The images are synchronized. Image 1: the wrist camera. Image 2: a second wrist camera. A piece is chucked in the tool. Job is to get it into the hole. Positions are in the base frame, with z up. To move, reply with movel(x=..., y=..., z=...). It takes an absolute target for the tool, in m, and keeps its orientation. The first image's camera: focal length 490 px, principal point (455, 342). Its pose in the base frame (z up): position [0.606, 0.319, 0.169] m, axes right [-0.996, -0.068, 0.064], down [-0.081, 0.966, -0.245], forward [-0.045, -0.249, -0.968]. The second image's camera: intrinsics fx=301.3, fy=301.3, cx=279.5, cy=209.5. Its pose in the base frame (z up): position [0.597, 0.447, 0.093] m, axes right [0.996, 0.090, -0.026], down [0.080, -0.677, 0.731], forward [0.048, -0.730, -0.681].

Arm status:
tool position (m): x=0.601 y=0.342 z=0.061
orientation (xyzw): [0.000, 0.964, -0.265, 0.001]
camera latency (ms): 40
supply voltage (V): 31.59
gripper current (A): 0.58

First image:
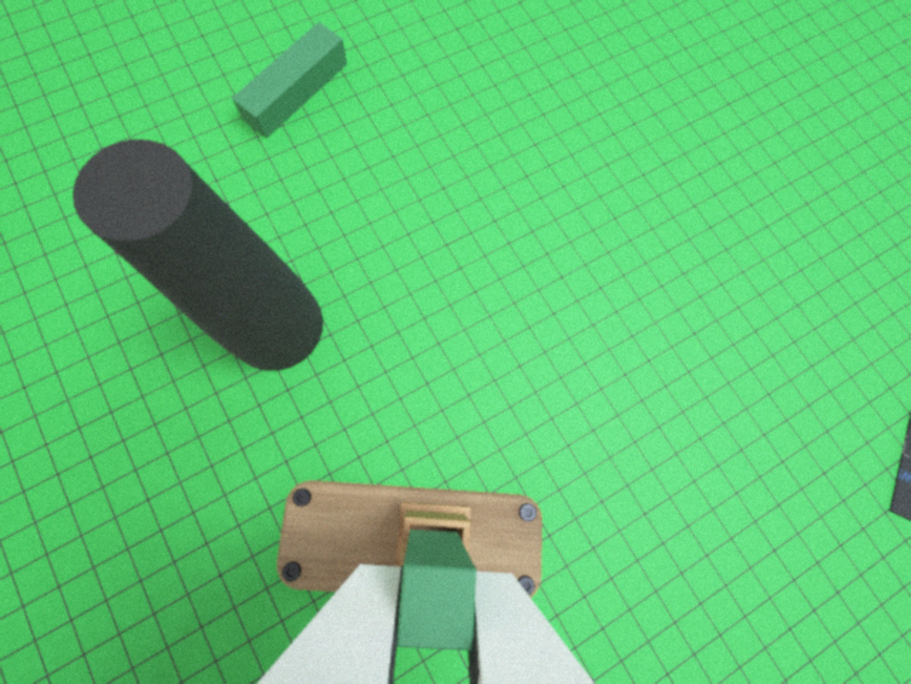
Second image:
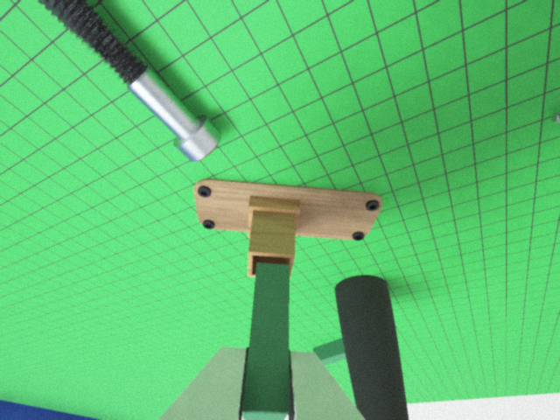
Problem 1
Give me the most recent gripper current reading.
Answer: 0.58 A

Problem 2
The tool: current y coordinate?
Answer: 0.342 m
